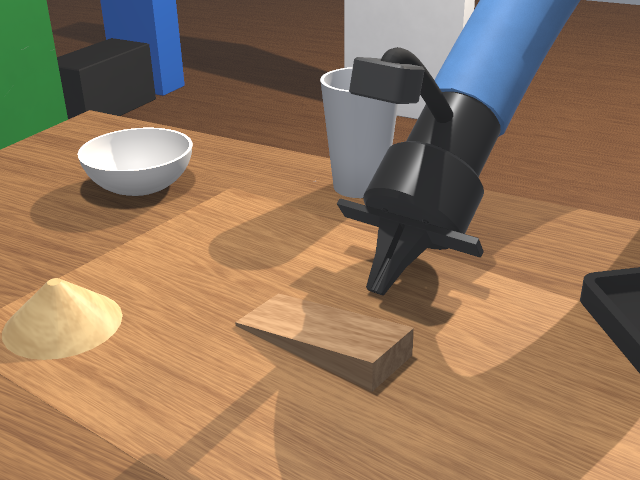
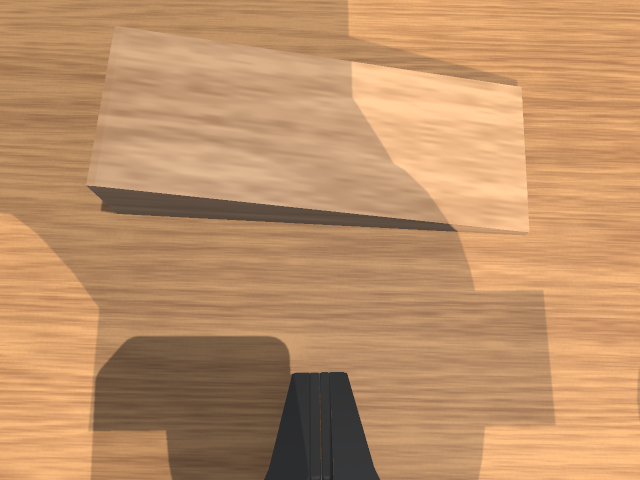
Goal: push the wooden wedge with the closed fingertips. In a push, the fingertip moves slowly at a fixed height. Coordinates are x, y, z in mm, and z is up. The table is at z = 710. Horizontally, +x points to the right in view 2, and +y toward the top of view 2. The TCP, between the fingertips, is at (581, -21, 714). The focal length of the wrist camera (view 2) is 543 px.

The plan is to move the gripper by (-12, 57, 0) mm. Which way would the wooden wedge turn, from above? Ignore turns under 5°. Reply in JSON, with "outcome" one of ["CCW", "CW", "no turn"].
{"outcome": "no turn"}

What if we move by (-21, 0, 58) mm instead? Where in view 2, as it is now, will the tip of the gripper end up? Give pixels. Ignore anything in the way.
(179, 366)
